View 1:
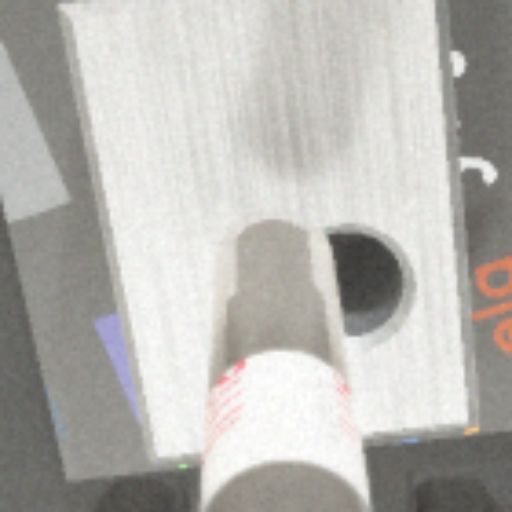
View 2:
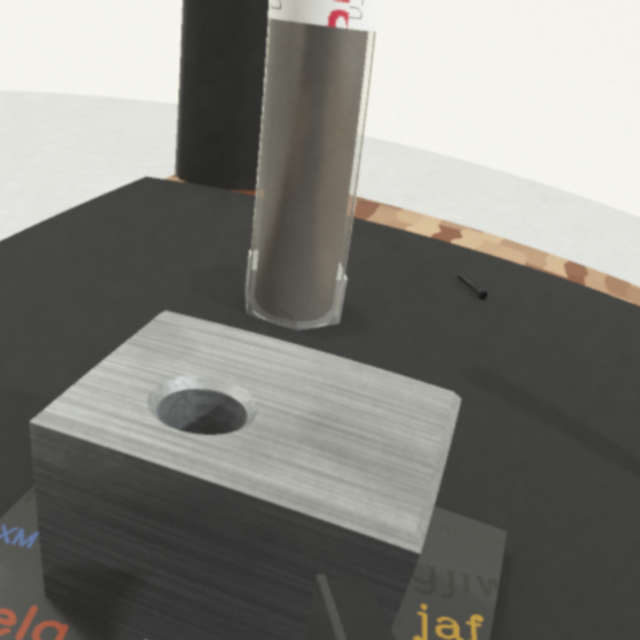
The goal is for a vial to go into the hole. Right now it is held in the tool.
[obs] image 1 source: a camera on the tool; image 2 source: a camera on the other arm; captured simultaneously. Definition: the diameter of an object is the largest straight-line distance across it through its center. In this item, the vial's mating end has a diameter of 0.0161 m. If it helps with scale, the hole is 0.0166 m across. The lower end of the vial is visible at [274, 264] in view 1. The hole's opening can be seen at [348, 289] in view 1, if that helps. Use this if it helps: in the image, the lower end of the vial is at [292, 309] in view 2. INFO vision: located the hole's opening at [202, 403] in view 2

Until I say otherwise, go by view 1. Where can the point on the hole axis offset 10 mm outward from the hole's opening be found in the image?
[350, 314]
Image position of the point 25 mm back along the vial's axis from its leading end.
[277, 335]
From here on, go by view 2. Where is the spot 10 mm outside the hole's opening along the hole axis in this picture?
[207, 355]
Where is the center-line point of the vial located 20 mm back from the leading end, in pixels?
[305, 200]
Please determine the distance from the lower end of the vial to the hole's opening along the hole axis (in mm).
18.3
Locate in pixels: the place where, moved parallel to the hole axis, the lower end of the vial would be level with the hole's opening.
[279, 398]
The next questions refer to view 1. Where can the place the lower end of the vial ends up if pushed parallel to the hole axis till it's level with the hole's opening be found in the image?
[275, 221]
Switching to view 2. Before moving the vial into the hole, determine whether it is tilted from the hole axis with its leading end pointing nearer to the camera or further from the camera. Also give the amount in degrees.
2 degrees further
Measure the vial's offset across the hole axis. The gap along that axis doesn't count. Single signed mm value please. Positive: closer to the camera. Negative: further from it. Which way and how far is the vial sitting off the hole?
-5.3
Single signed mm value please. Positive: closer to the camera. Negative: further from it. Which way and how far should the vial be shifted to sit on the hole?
5.3
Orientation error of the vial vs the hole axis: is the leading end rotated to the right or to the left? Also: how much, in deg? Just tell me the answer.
1 degree right
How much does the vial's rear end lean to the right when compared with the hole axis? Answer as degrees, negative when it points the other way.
-1
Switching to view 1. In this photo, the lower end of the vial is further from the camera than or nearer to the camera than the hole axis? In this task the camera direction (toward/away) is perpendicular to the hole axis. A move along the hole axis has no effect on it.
nearer
